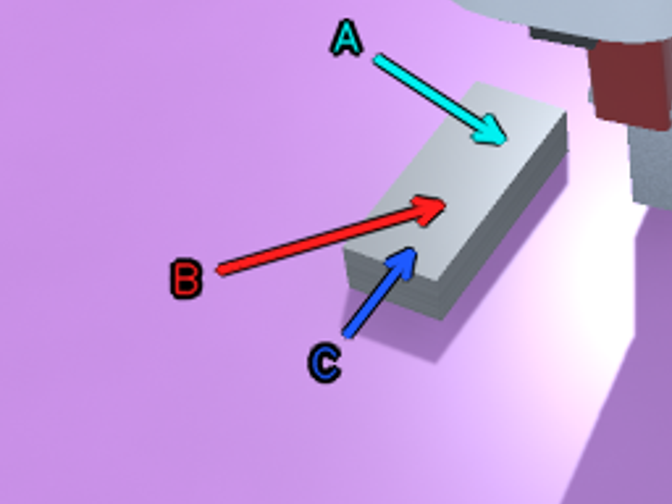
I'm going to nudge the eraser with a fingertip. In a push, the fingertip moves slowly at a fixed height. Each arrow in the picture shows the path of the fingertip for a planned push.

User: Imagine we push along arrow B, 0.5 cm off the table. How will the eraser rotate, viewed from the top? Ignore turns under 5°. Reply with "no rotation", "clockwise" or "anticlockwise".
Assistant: anticlockwise
